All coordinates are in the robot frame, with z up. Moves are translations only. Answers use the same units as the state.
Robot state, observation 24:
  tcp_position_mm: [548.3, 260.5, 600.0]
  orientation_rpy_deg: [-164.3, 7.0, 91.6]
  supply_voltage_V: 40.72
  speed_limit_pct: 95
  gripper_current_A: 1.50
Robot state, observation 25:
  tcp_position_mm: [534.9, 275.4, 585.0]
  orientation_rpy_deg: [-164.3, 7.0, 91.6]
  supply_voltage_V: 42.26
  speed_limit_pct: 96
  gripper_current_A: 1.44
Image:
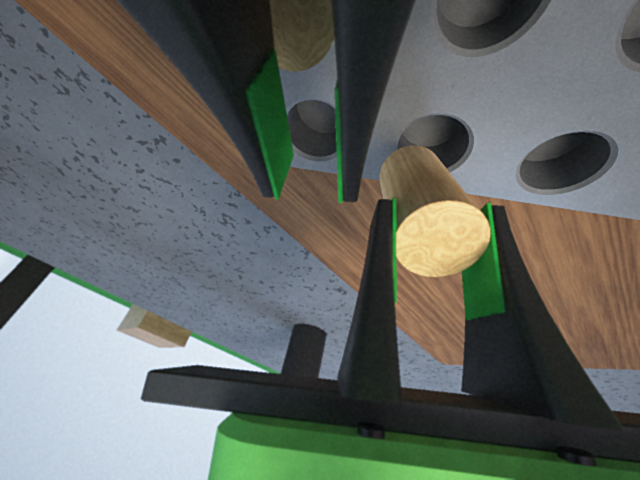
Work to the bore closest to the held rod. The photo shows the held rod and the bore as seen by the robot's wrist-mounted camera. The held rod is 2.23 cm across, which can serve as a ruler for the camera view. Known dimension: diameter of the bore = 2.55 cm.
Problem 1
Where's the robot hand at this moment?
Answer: [534.9, 275.4, 585.0]
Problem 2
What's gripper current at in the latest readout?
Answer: 1.44 A
